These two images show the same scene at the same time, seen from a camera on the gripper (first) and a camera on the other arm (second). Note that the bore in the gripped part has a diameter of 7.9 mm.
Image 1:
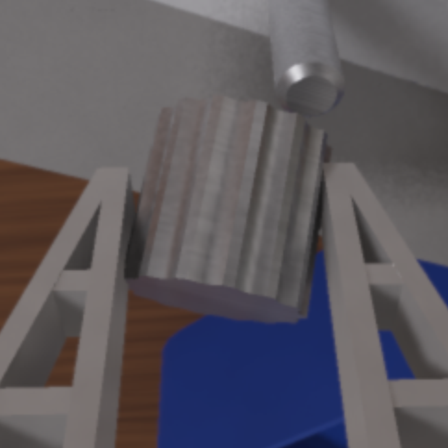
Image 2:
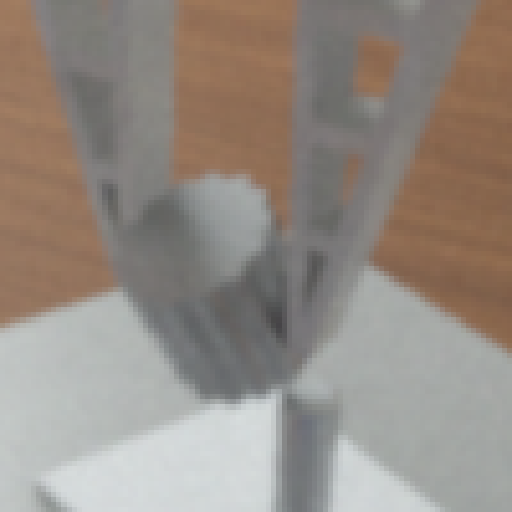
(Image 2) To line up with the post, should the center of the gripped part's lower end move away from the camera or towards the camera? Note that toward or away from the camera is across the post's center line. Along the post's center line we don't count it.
Towards

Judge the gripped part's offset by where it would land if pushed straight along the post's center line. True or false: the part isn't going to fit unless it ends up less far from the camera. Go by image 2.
True

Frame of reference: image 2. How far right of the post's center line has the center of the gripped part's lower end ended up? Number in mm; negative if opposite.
-7.4

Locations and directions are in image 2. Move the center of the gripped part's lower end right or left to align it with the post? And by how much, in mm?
7.4 mm right

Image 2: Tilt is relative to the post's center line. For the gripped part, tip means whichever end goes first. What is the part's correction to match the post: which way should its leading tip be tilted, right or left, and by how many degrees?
Left, 22 degrees

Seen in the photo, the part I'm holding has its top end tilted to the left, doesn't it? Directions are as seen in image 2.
Yes

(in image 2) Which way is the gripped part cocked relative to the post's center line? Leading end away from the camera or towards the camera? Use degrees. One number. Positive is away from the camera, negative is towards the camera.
18
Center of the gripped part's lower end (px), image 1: (243, 136)
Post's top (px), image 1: (311, 96)
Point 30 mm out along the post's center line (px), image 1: (346, 329)
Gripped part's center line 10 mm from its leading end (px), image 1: (226, 226)
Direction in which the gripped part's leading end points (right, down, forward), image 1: [0.18, -0.94, 0.30]
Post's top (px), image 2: (310, 388)
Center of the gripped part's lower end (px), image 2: (250, 342)
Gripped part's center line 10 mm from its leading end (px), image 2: (218, 286)
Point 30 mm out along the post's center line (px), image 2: (327, 148)
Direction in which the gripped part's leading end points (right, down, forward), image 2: [0.34, 0.49, 0.80]
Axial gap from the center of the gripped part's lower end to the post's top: 4.5 mm
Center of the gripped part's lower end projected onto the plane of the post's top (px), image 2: (249, 375)
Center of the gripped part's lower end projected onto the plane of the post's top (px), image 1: (242, 109)

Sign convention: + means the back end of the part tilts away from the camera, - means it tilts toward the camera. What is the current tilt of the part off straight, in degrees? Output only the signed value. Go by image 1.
+25
